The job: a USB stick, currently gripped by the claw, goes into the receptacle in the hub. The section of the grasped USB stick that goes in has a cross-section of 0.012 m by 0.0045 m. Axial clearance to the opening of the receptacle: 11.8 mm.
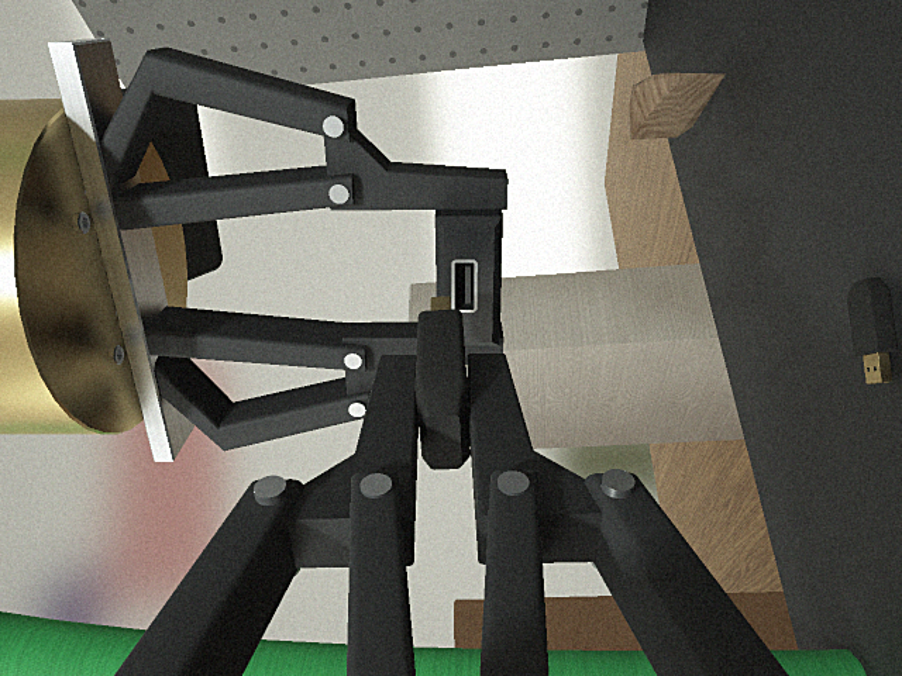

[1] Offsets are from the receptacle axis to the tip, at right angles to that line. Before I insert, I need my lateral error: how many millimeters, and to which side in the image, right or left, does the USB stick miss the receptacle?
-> 5.0 mm, left

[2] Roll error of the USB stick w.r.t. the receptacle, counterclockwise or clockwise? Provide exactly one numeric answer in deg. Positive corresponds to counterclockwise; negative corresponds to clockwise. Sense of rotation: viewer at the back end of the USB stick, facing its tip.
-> 2

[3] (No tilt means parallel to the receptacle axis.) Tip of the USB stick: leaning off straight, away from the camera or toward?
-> Toward

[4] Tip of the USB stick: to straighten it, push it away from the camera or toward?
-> Away

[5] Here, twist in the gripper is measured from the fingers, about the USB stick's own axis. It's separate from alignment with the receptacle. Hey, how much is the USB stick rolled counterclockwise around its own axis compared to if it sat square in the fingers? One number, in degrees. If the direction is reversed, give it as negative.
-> 2

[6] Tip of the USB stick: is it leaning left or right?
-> Left.

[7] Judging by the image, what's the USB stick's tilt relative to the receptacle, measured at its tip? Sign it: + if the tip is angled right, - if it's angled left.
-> -2°

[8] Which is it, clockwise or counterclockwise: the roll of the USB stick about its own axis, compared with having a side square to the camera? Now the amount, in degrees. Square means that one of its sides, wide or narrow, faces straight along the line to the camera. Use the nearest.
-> 2° counterclockwise

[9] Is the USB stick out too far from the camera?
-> Yes

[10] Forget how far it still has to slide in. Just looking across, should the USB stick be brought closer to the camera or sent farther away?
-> closer

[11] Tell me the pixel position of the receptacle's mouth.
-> (464,286)

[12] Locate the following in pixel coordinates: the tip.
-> (442,319)

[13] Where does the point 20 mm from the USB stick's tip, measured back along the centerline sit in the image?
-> (442,369)

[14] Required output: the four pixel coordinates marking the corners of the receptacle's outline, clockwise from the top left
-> (454,262), (474,262), (474,309), (454,309)

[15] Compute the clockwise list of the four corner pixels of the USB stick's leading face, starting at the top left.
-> (430,296), (450,295), (453,341), (433,342)

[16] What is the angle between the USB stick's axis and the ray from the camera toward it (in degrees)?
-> 30

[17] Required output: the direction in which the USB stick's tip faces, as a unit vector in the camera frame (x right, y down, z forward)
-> [-0.02, -0.52, 0.85]

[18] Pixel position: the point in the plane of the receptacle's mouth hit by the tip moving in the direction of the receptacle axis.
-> (443,298)
